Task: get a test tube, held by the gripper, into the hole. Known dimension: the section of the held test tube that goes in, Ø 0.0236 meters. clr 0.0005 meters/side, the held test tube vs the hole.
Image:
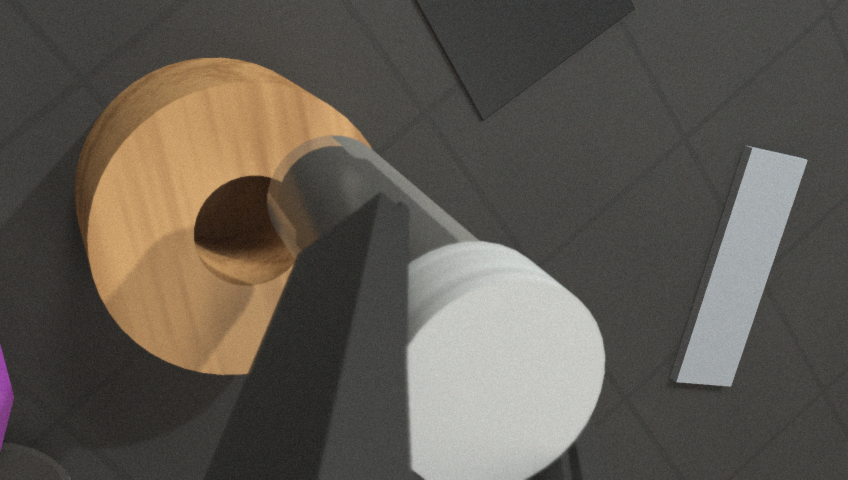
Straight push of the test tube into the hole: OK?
Not yet. Swing the test tube's rear end 2.1° up in the image, pivoting on its tip. Move the test tube 9.0 mm left and 14.3 mm down in the image. Then guide it straight in.
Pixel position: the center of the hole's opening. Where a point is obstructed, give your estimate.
[252, 231]
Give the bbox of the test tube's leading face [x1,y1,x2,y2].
[272, 140, 382, 248]
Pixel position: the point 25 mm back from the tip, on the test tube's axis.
[369, 241]
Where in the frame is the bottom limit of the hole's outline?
[255, 285]
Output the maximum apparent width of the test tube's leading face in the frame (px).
113
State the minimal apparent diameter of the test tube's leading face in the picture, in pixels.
104
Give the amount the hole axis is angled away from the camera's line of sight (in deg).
21.9
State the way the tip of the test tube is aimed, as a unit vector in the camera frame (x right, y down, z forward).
[-0.35, -0.34, 0.87]
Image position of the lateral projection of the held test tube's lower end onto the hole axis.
[284, 273]
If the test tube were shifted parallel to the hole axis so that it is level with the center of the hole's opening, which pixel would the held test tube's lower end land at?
[290, 161]
